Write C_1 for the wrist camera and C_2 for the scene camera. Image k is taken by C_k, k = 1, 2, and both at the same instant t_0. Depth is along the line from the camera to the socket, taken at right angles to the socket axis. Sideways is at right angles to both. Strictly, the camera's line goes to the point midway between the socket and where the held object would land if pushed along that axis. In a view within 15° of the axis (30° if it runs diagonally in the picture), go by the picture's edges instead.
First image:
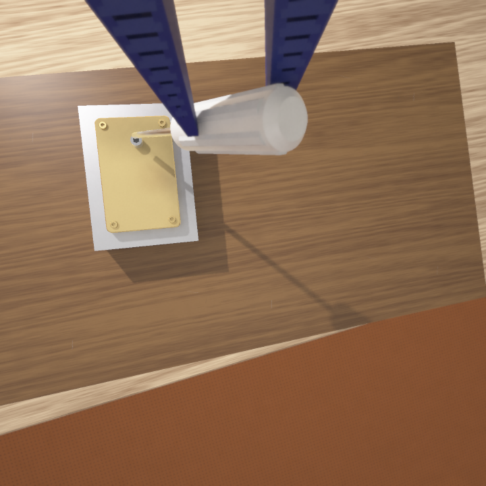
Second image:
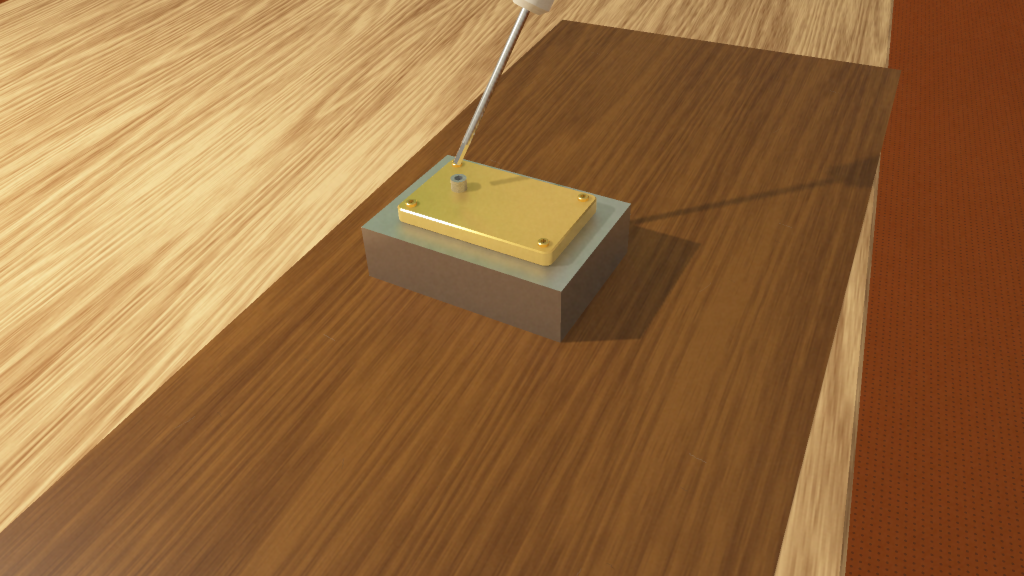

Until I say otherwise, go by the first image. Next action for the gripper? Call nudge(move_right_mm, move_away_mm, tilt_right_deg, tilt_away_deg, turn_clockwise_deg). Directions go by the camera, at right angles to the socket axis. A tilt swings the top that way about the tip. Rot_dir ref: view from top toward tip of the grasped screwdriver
nudge(-0.4, -0.4, -17, 26, 0)
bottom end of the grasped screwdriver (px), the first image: (134,135)
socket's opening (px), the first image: (136,139)
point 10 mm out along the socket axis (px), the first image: (133,135)
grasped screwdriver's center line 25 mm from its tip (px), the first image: (148,134)
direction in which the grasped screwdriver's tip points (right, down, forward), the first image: [-0.60, -0.23, 0.77]
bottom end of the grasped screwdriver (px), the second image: (456,163)
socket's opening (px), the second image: (458,177)
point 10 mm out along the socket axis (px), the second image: (457,158)
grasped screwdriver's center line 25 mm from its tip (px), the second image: (479,112)
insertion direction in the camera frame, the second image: [0.03, 0.78, 0.63]
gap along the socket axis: 7 mm
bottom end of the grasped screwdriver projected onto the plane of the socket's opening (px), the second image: (457,177)
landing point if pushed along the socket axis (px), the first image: (136,139)
